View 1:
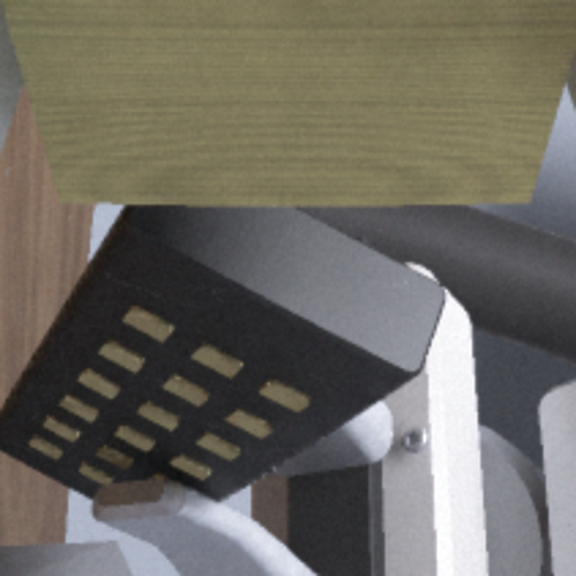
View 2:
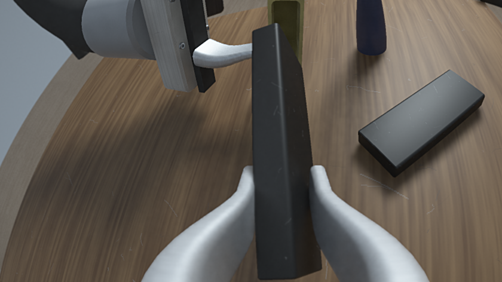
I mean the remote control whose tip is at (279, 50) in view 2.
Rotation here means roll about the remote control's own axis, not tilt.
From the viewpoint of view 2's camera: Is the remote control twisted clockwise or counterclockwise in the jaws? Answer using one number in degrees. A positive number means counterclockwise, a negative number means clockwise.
20.3
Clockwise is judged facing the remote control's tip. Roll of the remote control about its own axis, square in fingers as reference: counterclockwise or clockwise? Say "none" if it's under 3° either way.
clockwise
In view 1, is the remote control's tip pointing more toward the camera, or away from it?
toward
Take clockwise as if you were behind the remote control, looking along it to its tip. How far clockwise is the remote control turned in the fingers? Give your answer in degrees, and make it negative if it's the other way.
-20.3
